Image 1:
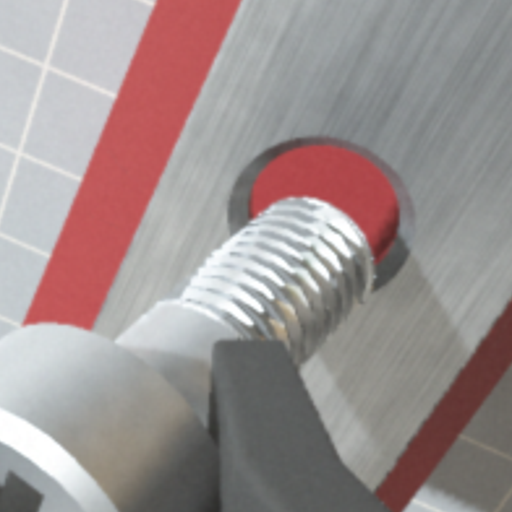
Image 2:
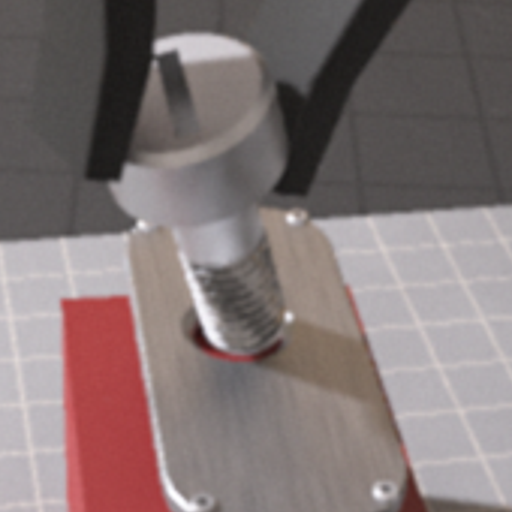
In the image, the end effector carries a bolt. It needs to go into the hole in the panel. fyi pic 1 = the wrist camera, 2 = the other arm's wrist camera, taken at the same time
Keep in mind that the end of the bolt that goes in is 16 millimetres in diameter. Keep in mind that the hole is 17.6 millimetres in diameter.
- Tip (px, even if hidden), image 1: [315, 255]
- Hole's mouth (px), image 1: [319, 222]
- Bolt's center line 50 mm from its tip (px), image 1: [55, 500]
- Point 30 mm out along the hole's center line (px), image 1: [266, 360]
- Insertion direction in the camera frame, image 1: [0.33, -0.57, 0.76]
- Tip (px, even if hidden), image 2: [247, 323]
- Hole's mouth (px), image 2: [238, 326]
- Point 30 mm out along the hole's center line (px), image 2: [246, 190]
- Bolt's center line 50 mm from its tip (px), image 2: [188, 127]
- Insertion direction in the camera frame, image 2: [-0.05, 0.76, 0.65]
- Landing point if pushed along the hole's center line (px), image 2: [246, 334]
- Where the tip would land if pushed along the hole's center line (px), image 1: [319, 245]
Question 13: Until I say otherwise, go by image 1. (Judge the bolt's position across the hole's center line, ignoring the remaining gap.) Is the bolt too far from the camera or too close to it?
Too far from the camera, by 2.8 mm.
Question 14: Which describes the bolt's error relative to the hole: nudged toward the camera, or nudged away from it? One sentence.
It's nudged away from the camera.
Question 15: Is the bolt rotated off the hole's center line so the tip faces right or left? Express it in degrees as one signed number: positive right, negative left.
17
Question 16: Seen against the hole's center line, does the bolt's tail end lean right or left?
Left
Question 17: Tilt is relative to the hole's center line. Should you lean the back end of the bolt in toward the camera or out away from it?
toward
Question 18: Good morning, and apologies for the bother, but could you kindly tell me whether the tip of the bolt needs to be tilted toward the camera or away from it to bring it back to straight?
Away
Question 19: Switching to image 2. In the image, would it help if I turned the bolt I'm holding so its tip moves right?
No
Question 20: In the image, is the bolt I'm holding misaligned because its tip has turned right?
Yes
